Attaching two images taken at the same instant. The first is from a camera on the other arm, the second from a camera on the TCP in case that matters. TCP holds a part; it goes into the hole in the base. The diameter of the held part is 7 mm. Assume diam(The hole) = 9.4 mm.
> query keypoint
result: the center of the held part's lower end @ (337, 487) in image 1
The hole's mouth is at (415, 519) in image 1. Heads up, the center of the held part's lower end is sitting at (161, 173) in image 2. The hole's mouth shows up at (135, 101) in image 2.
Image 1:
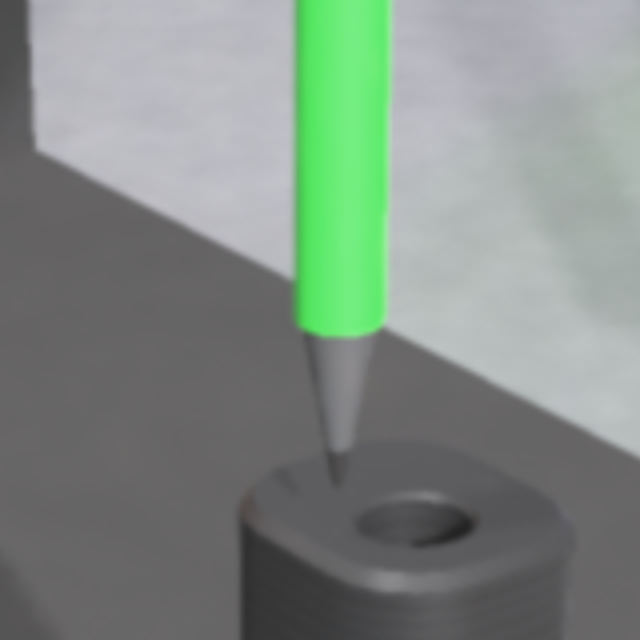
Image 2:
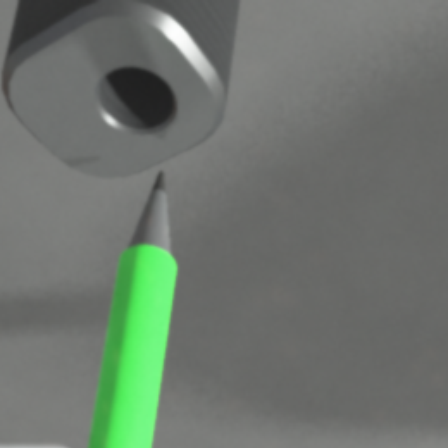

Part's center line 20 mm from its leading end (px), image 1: (340, 246)
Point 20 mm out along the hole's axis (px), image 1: (421, 285)
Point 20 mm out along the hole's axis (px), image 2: (113, 233)
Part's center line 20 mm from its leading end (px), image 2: (141, 303)
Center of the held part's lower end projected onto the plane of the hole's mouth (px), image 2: (165, 145)
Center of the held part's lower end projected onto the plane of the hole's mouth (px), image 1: (337, 539)

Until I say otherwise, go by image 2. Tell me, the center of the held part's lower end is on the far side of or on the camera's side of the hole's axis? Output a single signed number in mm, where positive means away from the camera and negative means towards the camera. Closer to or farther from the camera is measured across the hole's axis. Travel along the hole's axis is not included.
+6

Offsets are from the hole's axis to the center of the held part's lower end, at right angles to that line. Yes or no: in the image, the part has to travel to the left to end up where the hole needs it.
Yes

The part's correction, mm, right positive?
-5 mm

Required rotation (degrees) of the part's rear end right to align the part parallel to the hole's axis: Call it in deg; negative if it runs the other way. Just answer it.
0

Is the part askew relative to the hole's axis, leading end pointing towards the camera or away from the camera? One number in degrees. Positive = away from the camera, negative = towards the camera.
0
